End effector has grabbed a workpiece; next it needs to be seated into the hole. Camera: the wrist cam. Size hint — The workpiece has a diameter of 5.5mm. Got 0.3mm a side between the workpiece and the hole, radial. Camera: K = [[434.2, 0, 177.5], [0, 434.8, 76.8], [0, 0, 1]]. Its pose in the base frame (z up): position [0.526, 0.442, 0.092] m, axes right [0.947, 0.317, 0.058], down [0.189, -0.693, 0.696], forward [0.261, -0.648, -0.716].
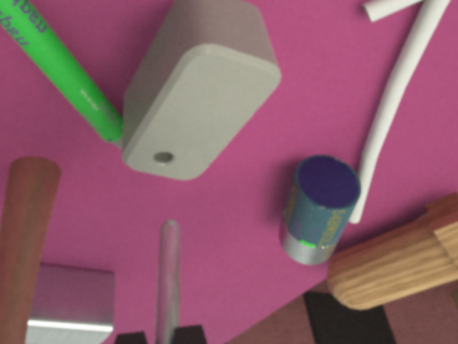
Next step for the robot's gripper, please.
Swing the workpiece's tail end 5° to the right and 5° toward the viewer, pivoting on its tip. Shift the workpiece 1 mm to the left and 4 mm away from the viewer. Then guide it straight in.
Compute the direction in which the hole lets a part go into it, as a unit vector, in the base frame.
[0.00, 0.00, -1.00]
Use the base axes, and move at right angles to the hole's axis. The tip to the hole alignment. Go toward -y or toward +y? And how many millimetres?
-y, 4 mm
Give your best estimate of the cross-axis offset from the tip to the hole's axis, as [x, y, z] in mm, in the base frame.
[0.1, -4.0, 0.0]
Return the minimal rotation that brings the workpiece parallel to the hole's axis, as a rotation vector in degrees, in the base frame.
[-7, 3, 0]
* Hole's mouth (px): (163, 158)
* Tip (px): (170, 220)
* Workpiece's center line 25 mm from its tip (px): (166, 328)
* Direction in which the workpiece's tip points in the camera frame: [0.02, -0.76, 0.65]
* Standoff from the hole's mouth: 22 mm
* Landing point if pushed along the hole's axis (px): (167, 151)
